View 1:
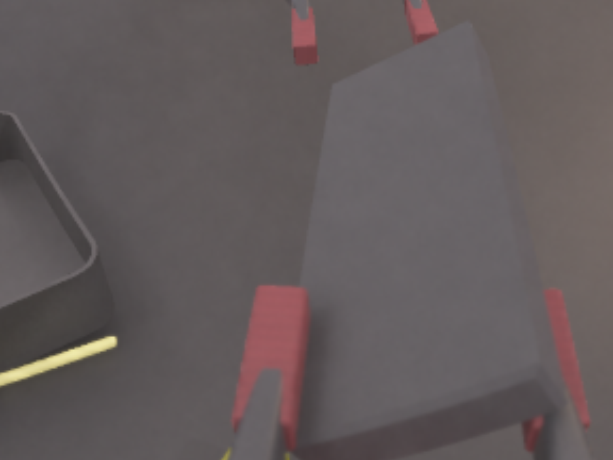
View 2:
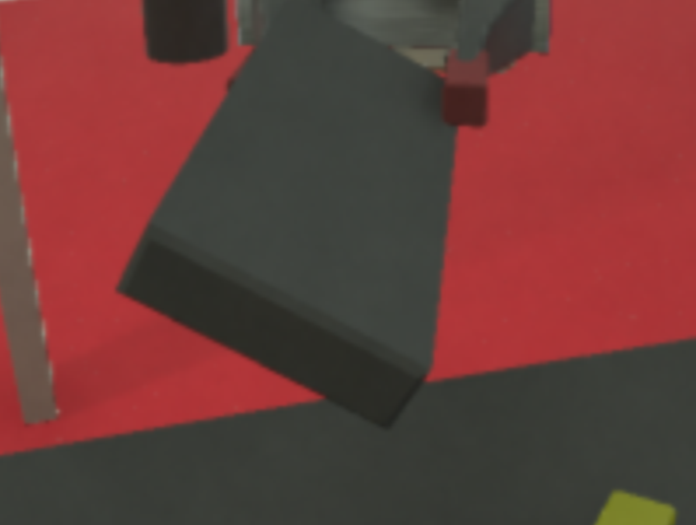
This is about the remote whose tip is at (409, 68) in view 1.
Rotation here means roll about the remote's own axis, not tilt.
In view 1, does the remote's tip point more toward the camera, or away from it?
away
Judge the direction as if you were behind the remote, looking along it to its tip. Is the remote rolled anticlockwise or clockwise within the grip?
anticlockwise
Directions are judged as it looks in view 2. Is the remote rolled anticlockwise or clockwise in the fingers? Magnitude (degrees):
clockwise, 29.3 degrees
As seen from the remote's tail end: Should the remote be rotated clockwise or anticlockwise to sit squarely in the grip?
clockwise
